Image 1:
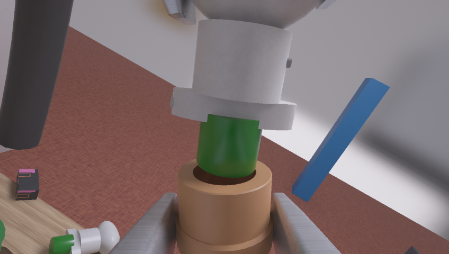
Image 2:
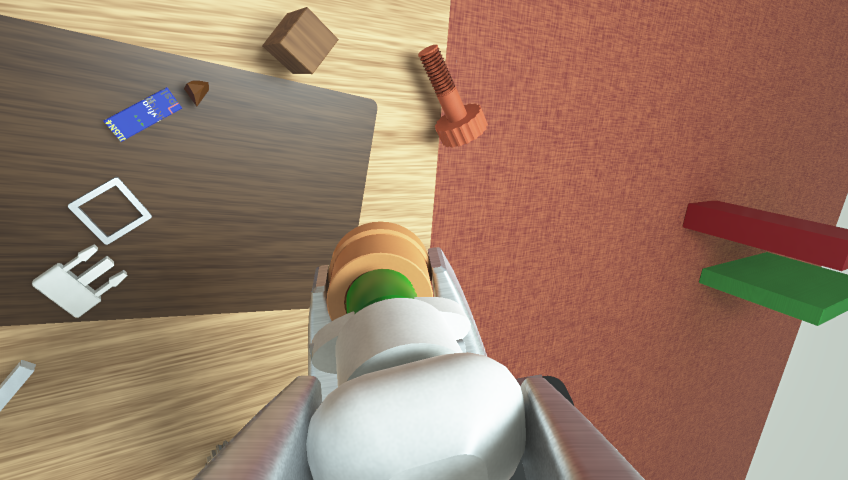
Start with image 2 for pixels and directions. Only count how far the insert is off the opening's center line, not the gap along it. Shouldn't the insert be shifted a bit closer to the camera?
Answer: No
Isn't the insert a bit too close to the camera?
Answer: Yes
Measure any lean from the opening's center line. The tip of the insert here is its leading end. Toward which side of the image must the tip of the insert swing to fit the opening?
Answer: Right
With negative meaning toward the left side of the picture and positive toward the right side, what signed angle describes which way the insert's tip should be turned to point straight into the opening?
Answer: +8°
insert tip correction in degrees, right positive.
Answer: 8
